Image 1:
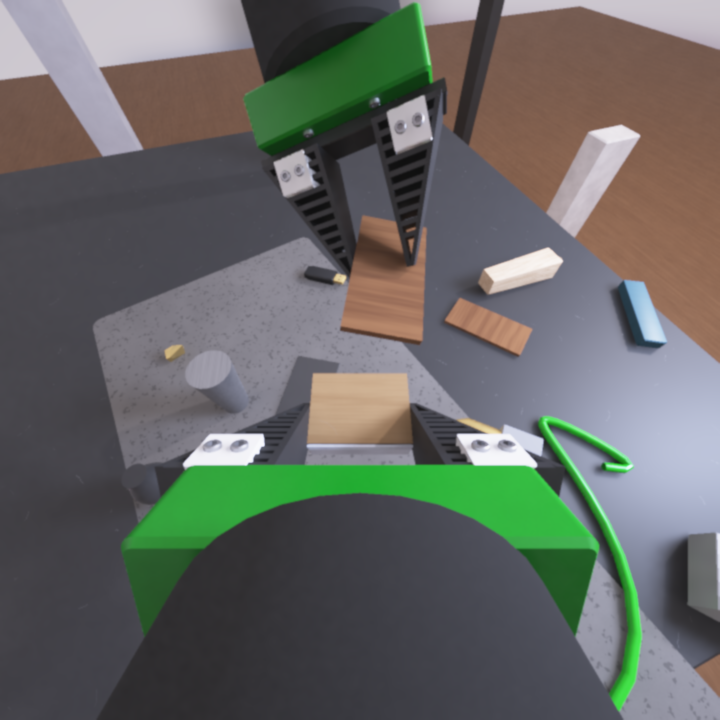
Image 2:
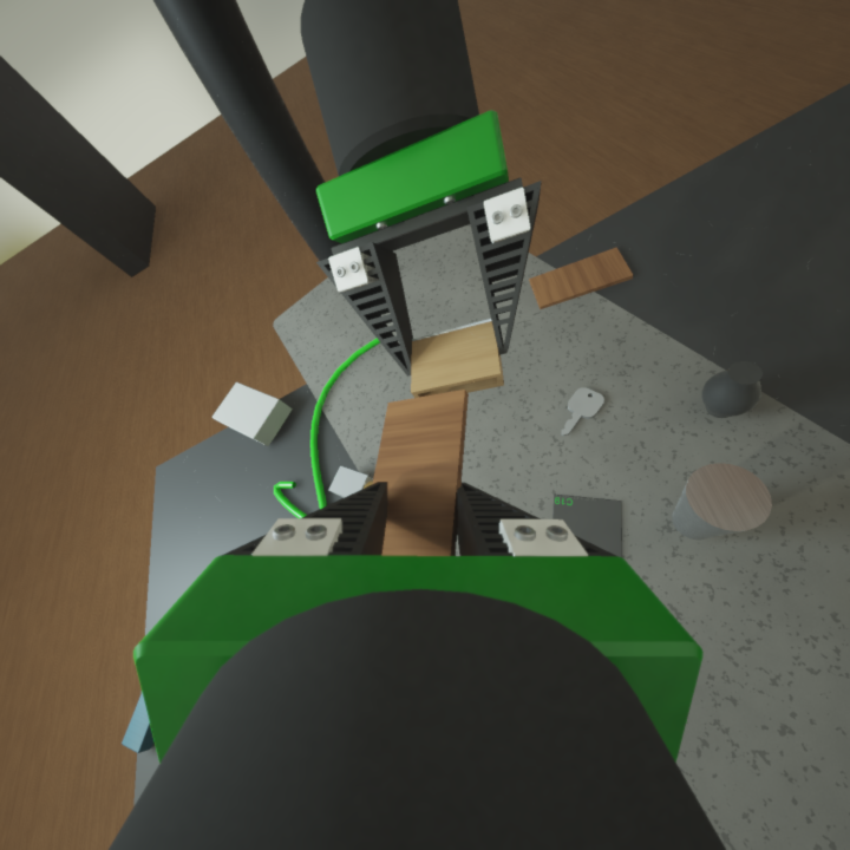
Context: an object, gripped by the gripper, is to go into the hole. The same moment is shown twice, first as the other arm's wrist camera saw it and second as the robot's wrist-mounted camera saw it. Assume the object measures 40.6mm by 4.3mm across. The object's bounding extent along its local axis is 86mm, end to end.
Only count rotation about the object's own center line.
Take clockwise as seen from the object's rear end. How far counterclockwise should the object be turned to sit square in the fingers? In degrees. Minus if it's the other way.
-29
